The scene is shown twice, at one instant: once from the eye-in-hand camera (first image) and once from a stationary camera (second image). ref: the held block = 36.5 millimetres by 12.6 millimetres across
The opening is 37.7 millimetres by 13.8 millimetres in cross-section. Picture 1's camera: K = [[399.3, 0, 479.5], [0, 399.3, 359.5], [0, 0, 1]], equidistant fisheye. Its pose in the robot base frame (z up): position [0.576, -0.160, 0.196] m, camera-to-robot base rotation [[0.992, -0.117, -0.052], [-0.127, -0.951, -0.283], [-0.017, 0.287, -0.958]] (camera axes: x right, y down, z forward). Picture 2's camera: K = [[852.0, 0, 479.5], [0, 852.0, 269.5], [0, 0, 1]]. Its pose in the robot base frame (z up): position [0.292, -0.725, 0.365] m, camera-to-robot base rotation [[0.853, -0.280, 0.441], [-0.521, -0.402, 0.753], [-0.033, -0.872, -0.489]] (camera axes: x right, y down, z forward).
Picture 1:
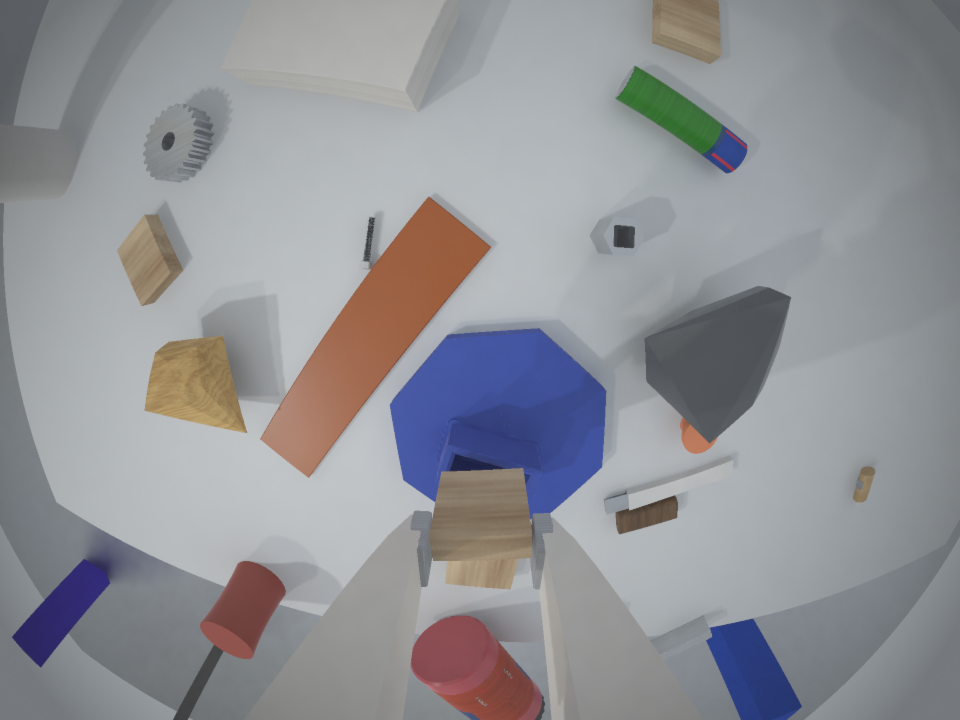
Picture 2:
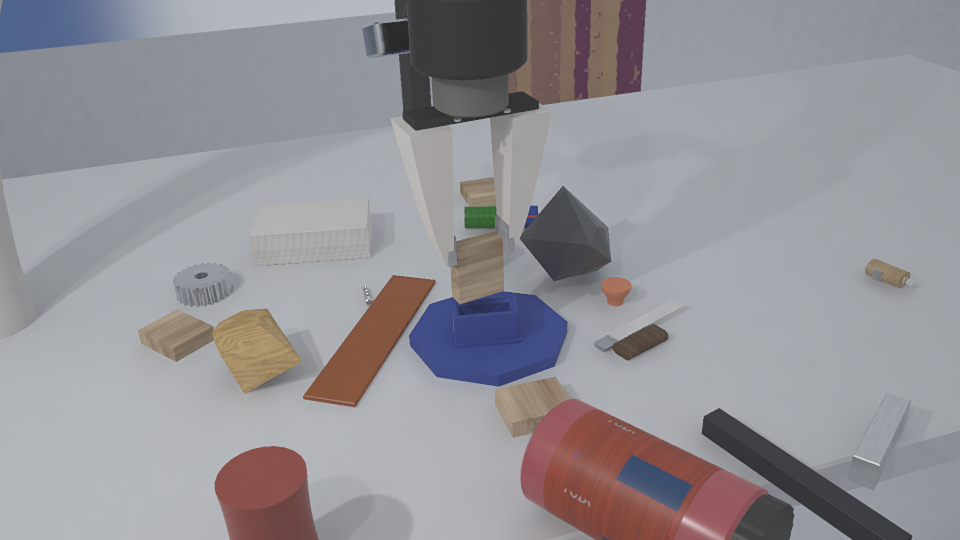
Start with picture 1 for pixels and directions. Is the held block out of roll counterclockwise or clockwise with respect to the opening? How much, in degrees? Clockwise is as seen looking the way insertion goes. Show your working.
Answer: Across its leading end, its midline runs from [442, 483] to [523, 479]
Matched to the opening, that would run from [444, 470] to [520, 491]
So it's rolled about 22° counterclockwise
Answer: 22° counterclockwise
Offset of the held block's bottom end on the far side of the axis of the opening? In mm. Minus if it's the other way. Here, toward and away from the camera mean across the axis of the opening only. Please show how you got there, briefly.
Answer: Picture 1: leading end at [482, 481], opening at [488, 478]
Picture 2: leading end at [478, 293], opening at [484, 306]
Let g be the gap along the axis, d the offset away from picture 1's camera, and s the offset to the right in picture 1
s ≈ -2.8 mm
In picture 1 it looks 1.4 mm out along the axis: 0.55 g + 0.83 d + 0.01 s = 1.4
In picture 2 it looks 9.5 mm out along the axis: 0.85 g - 0.48 d + 0.21 s = 9.5
Solving: g = 9.3 mm, d = -4.5 mm
Answer: -4.5
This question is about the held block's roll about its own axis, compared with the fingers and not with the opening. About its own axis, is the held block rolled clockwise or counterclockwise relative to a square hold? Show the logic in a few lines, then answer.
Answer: Across its leading end, its midline runs from [442, 483] to [523, 479]
Square in the fingers, that would run from [442, 480] to [523, 482]
So it's rolled about 5° counterclockwise
Answer: counterclockwise
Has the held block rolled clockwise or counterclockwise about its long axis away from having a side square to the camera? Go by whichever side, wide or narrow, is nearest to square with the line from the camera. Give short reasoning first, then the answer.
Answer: Across its leading end, its midline runs from [442, 483] to [523, 479]
Square to the camera, that would run from [442, 480] to [523, 482]
So it's rolled about 5° counterclockwise
Answer: counterclockwise
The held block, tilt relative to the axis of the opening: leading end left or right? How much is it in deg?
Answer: 0°
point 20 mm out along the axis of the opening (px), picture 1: [489, 503]
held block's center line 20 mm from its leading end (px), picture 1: [482, 508]
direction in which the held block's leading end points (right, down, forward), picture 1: [0.02, -0.29, 0.96]
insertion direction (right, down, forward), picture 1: [0.02, -0.29, 0.96]
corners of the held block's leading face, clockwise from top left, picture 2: [452, 296], [495, 283], [504, 290], [459, 304]
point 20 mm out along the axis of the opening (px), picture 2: [483, 283]
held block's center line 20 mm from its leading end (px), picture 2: [477, 270]
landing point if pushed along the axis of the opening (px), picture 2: [478, 304]
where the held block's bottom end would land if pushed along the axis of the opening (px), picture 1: [483, 470]
